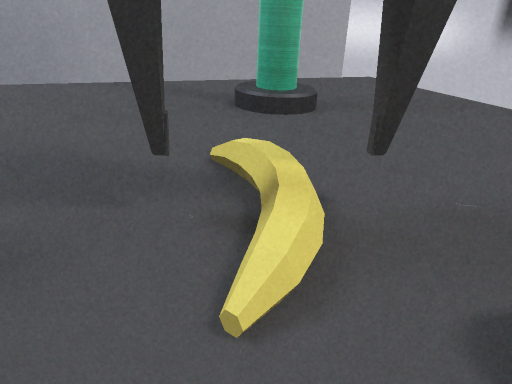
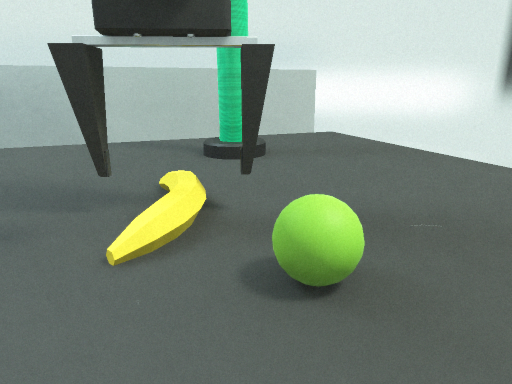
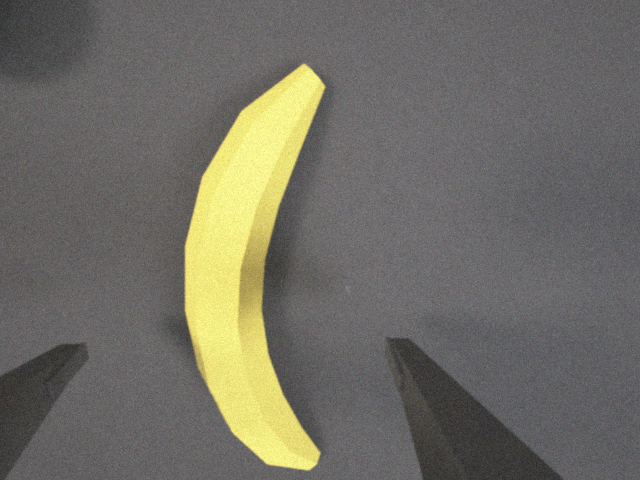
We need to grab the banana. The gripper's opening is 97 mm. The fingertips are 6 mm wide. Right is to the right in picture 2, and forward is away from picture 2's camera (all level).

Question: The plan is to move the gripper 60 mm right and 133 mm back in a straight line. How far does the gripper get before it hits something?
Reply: About 93 mm
